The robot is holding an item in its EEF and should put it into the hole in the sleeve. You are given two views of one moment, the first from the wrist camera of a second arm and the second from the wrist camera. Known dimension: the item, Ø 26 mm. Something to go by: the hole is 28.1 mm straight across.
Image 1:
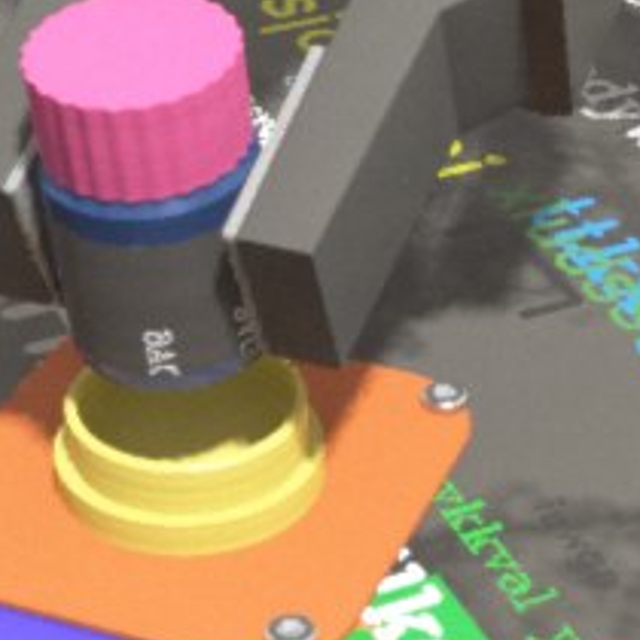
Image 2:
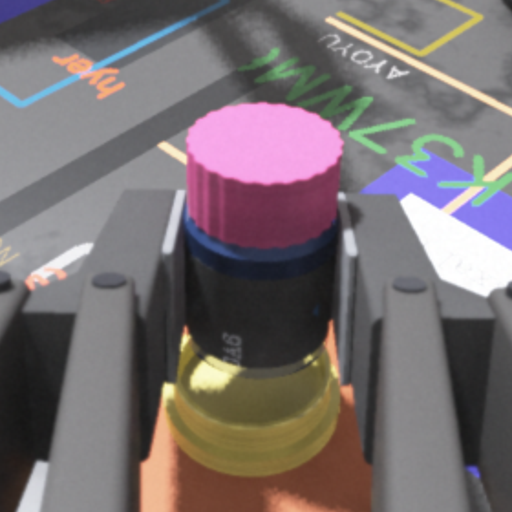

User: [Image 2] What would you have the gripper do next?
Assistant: Tilt the item's top 7° toward the viewer, pivoting on its bottom. Move the item 0.9 mm to the left and 1.0 mm away from the viewer. Then slide it straight in.
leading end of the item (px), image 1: (179, 334)
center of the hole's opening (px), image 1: (186, 396)
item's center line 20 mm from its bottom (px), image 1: (157, 203)
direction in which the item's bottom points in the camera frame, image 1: [0.05, 0.71, 0.70]
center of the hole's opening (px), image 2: (252, 364)
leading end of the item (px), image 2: (257, 338)
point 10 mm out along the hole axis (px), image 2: (252, 328)
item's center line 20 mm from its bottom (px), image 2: (260, 249)
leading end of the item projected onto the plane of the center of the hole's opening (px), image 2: (257, 368)
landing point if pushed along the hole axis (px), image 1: (183, 390)
